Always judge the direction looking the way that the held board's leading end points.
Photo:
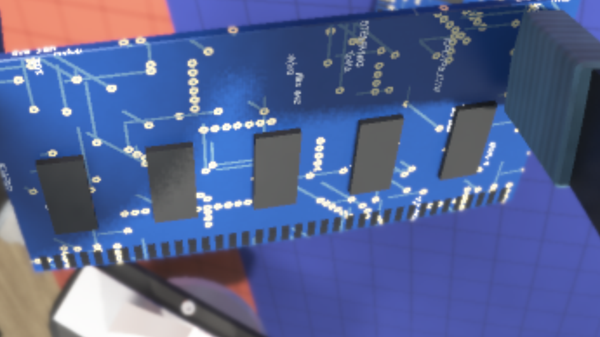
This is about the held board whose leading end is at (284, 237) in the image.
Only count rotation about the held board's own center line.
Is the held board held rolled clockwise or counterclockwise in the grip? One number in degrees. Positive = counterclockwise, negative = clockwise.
10.2
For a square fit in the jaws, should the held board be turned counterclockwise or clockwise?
clockwise
